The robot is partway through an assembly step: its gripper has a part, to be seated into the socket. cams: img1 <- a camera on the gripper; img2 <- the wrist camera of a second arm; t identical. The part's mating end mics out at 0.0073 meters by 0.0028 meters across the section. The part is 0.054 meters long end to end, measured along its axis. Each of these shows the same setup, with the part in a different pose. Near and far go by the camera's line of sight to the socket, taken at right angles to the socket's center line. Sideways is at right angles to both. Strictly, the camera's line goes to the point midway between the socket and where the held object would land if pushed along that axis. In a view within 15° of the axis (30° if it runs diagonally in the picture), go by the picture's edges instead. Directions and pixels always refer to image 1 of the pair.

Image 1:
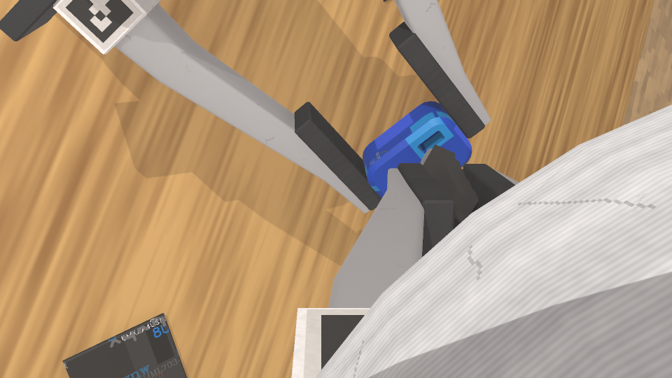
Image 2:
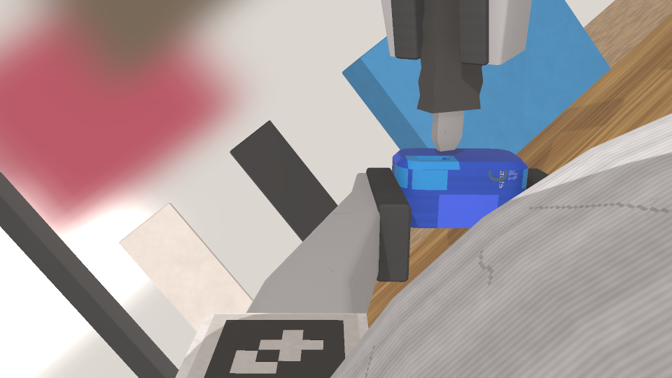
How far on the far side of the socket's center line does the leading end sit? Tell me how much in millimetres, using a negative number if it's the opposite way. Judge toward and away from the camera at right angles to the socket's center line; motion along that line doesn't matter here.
3
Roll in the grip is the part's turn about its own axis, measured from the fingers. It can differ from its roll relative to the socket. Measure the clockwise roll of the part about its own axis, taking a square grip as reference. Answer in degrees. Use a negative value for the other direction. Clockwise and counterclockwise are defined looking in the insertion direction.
24
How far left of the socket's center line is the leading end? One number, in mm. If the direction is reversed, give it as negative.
3
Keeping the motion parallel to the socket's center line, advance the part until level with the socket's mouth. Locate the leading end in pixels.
[425, 154]

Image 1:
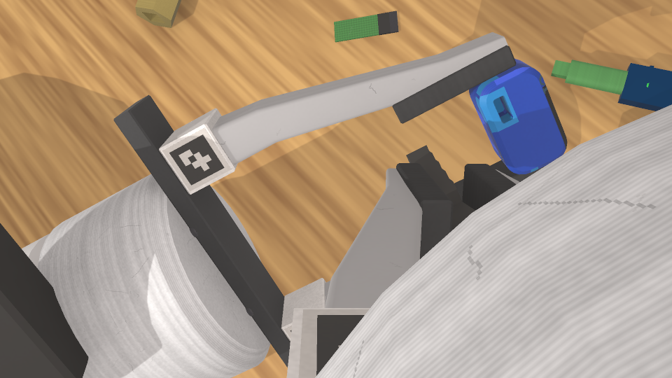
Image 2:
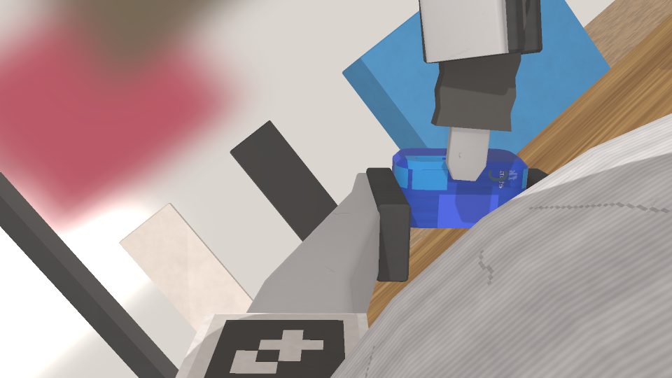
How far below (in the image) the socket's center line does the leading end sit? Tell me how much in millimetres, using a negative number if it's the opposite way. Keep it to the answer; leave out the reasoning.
14
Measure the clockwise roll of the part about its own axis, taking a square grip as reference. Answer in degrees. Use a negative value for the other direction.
-28
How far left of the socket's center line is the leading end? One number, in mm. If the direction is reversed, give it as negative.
25
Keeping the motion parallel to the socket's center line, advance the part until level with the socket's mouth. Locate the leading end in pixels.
[416, 155]

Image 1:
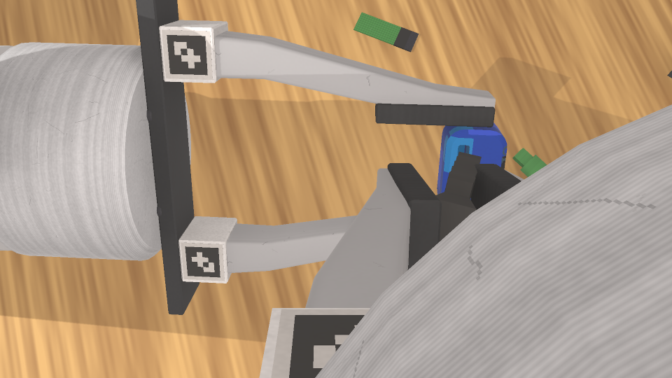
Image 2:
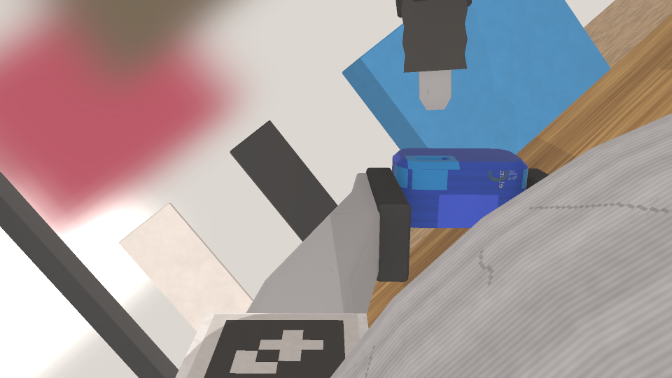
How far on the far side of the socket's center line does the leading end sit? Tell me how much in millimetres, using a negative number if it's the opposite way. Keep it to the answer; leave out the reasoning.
0
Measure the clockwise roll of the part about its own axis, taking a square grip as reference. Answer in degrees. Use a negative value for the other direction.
9
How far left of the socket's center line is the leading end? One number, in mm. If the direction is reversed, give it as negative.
0
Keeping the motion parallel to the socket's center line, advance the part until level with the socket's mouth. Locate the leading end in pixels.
[462, 157]
